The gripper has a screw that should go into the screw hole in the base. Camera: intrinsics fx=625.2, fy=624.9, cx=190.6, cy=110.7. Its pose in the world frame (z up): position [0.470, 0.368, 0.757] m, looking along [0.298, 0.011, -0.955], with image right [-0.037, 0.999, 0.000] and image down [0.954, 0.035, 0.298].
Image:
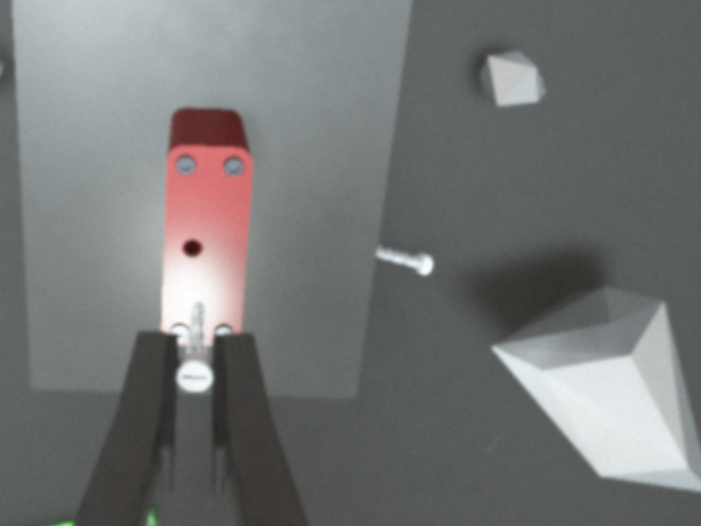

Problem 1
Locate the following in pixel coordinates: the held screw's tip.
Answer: (198, 307)

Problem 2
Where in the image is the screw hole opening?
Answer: (192, 248)

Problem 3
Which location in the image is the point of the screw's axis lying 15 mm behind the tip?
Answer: (196, 347)

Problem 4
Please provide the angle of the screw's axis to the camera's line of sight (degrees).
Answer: 35

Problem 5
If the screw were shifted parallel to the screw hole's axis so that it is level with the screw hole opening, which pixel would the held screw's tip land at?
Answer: (196, 236)

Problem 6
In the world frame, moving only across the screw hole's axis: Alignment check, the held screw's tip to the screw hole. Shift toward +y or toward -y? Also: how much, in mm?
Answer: 1.2 mm -y

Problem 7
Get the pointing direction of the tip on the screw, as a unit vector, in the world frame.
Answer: [0.00, 0.04, -1.00]

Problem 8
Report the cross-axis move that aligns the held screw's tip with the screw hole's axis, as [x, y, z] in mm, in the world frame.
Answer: [4.1, -1.2, 0.0]

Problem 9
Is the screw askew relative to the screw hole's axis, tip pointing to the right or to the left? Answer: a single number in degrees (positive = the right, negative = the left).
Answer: 2

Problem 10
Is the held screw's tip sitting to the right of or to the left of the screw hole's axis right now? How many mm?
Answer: 1.4 mm right

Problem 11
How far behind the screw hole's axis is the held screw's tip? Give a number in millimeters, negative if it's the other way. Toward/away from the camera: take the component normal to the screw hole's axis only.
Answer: -4.1

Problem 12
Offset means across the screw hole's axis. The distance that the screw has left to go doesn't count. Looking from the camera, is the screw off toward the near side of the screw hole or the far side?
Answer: Near side

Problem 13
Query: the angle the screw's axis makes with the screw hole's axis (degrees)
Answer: 2
